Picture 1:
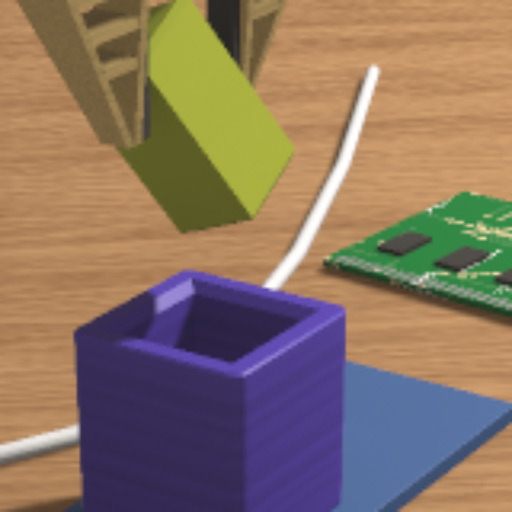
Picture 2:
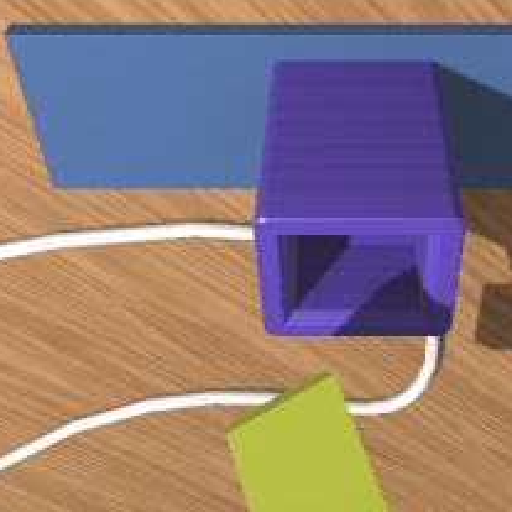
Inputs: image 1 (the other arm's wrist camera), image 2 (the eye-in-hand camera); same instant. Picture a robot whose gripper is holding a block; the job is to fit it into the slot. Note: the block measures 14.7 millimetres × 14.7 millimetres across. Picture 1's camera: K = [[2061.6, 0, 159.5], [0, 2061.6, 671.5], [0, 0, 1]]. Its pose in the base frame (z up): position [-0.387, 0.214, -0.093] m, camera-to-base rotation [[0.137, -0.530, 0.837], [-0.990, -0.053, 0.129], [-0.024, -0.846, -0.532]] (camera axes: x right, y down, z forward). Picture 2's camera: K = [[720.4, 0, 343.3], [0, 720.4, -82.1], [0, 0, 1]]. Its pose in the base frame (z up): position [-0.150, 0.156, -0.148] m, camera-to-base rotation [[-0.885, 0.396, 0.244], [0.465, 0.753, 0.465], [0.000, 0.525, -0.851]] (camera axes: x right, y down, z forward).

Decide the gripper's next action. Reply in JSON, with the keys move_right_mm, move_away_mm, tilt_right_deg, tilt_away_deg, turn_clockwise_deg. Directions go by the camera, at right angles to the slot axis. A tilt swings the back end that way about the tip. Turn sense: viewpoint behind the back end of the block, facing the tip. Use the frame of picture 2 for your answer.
{"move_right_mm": 11.0, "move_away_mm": -2.3, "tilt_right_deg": -26, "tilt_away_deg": -23, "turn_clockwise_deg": 0}
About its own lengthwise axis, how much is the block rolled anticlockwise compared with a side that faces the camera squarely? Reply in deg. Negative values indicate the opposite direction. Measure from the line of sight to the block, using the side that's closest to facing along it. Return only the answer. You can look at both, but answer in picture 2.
-2
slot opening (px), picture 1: (211, 319)
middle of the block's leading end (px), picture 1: (241, 196)
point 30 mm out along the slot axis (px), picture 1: (208, 117)
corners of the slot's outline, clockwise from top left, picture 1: (114, 327), (193, 283), (306, 310), (229, 357)
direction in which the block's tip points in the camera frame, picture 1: [0.56, 0.62, 0.55]
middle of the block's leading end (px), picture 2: (277, 399)
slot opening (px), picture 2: (358, 283)
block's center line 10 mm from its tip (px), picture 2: (307, 484)
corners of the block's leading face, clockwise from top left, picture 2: (231, 421), (323, 370), (318, 379), (234, 425)
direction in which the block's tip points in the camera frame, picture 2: [-0.43, -0.74, 0.51]
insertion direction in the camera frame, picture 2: [0.00, -0.52, 0.85]
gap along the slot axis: 15 mm
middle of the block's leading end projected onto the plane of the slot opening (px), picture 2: (285, 290)
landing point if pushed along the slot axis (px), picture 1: (241, 292)
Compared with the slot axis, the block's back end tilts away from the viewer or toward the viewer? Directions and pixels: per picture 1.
toward
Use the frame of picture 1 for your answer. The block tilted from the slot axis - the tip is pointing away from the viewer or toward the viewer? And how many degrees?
away, 10 degrees
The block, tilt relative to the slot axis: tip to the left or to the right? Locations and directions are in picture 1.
right
